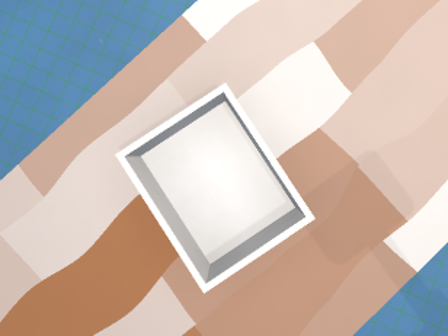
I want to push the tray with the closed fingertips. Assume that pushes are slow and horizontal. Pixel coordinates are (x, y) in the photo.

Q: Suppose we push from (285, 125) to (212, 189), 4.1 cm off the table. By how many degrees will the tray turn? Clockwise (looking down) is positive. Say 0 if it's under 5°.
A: 0
